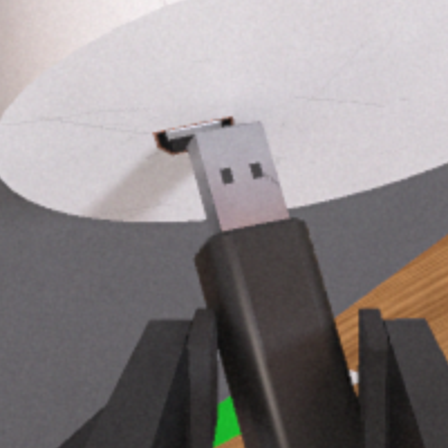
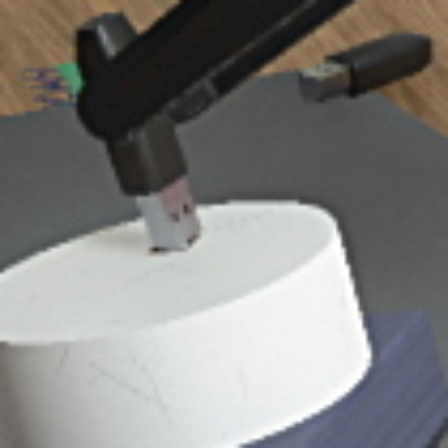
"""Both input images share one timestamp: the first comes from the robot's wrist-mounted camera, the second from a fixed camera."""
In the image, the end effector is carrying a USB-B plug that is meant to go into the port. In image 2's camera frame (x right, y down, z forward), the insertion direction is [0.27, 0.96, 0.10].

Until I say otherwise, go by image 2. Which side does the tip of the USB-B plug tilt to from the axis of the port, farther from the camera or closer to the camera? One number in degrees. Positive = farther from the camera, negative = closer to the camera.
1.4
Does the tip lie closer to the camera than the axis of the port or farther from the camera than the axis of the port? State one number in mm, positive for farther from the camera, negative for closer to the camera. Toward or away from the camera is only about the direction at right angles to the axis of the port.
-3.5
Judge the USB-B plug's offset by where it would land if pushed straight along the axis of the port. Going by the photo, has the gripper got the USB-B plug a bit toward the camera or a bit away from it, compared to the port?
A bit toward the camera, 3.5 mm.
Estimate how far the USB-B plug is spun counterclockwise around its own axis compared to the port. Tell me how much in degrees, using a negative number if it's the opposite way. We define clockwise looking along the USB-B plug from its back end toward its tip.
-16.9
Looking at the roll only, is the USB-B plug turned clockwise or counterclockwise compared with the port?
Clockwise
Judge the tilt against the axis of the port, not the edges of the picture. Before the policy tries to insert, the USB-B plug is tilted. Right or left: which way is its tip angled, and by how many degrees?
Right, 4.3 degrees
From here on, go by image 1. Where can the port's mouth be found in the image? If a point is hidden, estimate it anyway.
[195, 137]
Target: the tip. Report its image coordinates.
[220, 137]
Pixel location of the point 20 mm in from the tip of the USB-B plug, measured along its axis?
[267, 303]
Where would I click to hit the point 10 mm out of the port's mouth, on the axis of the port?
[213, 217]
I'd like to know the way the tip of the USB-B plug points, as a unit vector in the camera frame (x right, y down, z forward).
[-0.27, -0.95, 0.18]
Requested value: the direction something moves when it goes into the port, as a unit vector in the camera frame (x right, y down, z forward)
[-0.22, -0.95, 0.24]
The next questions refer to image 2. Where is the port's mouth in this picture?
[173, 244]
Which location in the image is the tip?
[176, 241]
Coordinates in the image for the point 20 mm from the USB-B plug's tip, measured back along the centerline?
[142, 145]
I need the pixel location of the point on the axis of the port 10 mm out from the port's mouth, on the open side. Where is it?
[160, 195]
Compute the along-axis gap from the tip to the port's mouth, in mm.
1.5
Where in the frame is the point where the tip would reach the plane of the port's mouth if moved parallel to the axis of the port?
[178, 248]
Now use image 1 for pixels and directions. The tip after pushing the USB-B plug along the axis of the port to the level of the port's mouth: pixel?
[218, 125]
